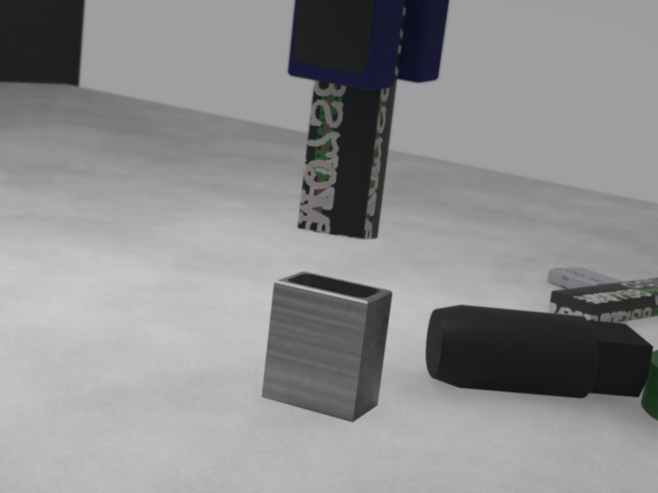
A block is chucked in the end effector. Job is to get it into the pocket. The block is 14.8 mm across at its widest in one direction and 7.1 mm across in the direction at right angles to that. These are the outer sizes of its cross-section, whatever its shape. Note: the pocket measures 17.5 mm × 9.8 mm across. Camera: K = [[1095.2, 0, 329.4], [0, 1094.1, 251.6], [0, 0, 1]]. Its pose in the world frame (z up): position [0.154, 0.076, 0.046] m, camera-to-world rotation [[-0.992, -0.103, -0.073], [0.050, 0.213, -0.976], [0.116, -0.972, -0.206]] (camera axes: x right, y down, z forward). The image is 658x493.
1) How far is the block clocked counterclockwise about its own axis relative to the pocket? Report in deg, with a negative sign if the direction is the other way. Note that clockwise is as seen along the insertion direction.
-2.8

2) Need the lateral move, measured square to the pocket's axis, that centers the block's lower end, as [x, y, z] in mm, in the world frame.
[-0.6, 0.2, 0.0]

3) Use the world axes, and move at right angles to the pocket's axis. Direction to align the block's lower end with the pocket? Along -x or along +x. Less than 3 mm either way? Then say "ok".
ok

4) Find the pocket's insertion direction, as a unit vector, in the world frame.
[0.00, 0.00, -1.00]

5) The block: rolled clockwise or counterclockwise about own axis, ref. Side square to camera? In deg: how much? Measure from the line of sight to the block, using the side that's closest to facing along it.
Clockwise, 26.4 deg

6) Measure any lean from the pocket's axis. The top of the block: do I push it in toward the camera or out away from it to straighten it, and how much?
In toward the camera, 6.0 degrees

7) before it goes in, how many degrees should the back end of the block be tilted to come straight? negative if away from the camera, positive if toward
+6.0°
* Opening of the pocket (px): [333, 285]
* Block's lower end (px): [337, 233]
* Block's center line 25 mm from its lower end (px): [352, 107]
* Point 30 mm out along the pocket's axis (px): [352, 136]
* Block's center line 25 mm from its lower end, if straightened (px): [352, 107]
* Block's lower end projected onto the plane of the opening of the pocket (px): [331, 285]
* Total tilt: 6.0 deg
